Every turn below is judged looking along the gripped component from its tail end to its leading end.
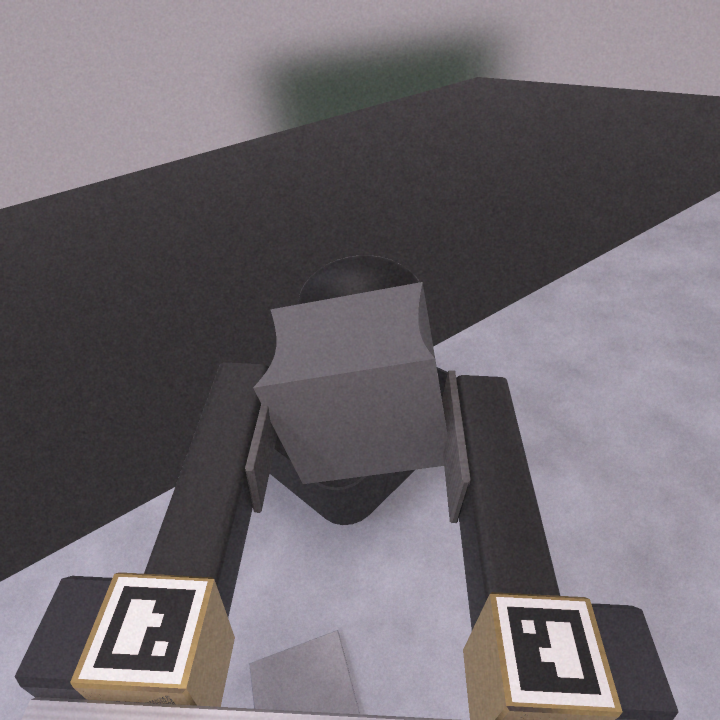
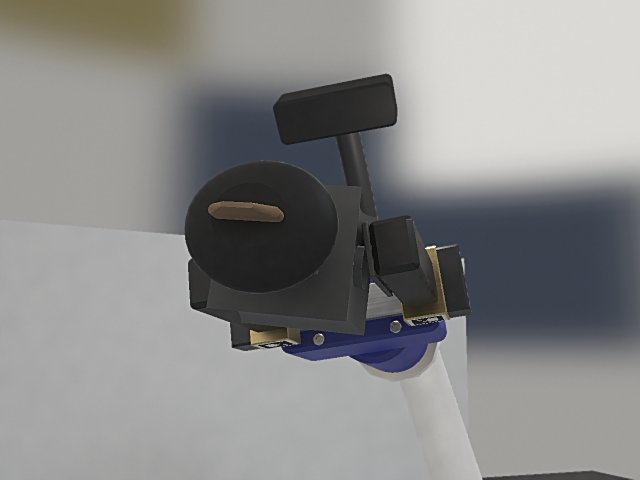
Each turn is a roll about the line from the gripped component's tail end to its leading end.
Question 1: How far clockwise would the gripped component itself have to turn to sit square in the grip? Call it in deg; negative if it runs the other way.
+14
